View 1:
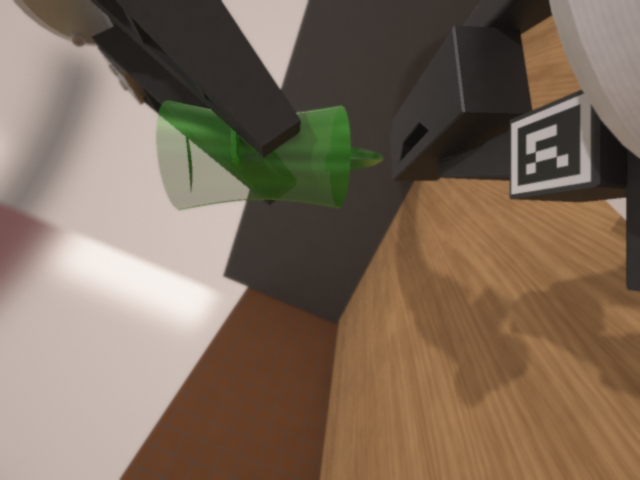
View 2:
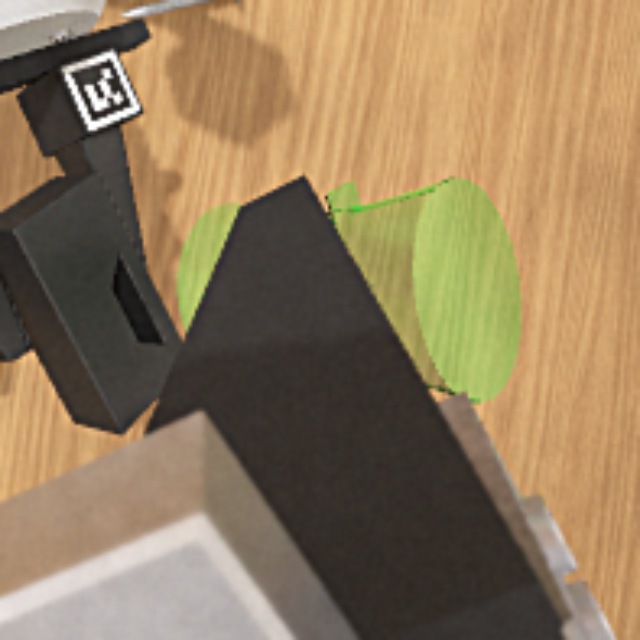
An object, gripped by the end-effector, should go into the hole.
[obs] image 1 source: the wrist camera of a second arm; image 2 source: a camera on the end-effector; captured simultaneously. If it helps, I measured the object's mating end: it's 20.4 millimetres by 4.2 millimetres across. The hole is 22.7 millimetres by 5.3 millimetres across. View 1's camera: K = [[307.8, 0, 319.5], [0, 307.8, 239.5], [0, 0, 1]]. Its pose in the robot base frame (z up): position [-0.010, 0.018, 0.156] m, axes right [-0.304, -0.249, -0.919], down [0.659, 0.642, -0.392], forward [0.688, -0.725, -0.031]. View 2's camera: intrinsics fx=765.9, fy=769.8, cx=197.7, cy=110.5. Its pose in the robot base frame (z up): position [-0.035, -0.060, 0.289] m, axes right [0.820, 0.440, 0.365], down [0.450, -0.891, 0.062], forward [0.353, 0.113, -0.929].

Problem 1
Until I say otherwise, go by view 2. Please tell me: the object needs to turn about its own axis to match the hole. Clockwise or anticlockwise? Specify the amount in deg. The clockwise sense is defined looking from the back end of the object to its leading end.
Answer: 12° anticlockwise
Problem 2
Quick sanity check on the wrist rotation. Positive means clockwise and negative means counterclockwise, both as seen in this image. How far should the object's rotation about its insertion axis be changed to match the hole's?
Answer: -12°
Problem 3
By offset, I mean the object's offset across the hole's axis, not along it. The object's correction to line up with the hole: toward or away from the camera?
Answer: Toward
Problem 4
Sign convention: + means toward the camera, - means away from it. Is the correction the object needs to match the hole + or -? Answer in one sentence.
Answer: The correction is +.
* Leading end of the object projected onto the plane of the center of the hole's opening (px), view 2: [155, 286]
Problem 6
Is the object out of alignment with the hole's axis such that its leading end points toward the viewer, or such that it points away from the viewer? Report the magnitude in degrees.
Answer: 0°
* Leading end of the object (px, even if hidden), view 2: [192, 287]
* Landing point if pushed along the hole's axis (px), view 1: [413, 159]
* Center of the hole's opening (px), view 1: [411, 140]
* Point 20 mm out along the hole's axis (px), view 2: [200, 311]
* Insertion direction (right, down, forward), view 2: [-0.68, 0.15, 0.72]
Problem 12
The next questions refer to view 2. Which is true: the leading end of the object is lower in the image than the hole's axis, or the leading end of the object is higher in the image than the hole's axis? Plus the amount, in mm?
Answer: 4 mm higher
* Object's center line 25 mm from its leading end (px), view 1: [300, 159]
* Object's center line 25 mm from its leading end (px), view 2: [284, 287]
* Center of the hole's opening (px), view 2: [135, 307]
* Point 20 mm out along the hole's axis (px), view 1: [351, 139]
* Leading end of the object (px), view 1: [378, 159]
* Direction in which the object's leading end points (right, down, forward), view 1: [0.99, -0.03, 0.14]
